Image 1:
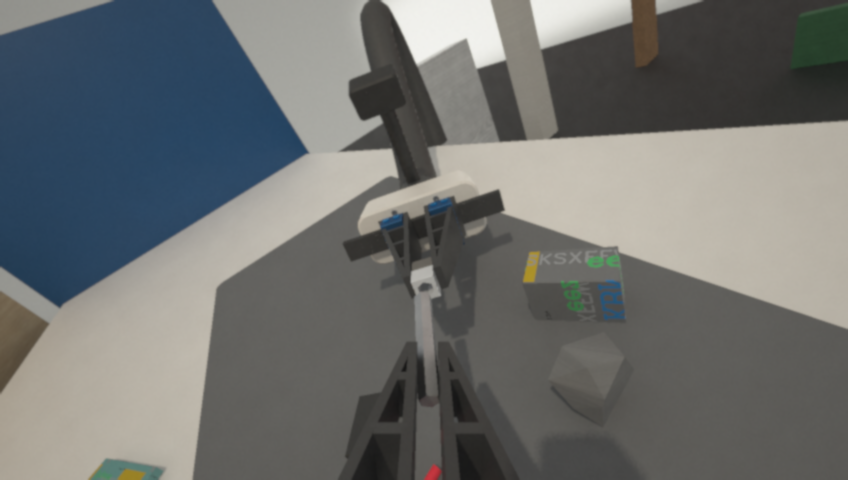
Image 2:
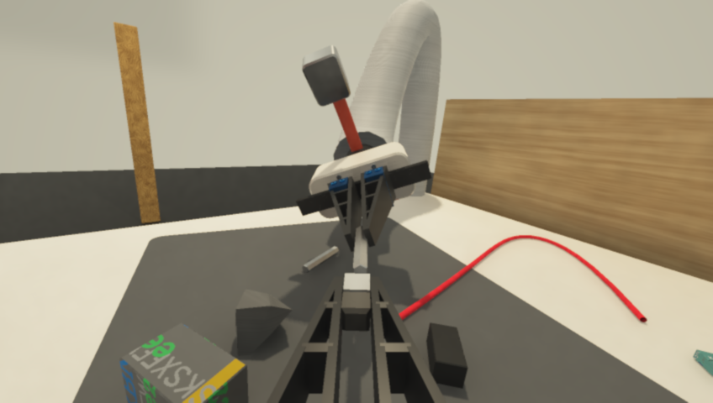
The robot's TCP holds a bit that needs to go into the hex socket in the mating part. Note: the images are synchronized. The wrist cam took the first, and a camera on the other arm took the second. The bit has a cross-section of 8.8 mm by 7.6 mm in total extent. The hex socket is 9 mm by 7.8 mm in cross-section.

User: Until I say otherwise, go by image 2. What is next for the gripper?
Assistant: Swing the bit's tail end 9 deg to the near side, pivoting on its tip. Turn it 3 deg counterclockwise, as seen from its tail end. Shift the bit 1 mm left and 1 mm to the far side. Then slide it straight in.

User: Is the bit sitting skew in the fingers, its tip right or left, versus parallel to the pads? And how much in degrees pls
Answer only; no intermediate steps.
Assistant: 3 deg right
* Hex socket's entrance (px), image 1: (425, 289)
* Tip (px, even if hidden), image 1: (422, 297)
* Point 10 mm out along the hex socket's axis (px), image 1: (425, 299)
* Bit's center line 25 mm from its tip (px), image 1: (425, 335)
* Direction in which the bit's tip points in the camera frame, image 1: [-0.05, -0.52, 0.85]
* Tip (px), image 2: (360, 271)
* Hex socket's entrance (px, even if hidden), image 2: (357, 283)
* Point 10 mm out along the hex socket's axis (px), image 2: (357, 270)
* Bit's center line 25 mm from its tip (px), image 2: (360, 250)
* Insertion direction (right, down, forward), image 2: [-0.03, 0.43, -0.90]
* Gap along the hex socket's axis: 8 mm
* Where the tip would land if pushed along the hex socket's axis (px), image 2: (359, 282)
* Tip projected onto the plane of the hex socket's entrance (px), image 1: (423, 288)

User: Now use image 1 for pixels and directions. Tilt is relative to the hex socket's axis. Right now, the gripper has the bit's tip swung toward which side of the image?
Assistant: Left

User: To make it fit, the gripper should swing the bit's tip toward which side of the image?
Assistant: Right
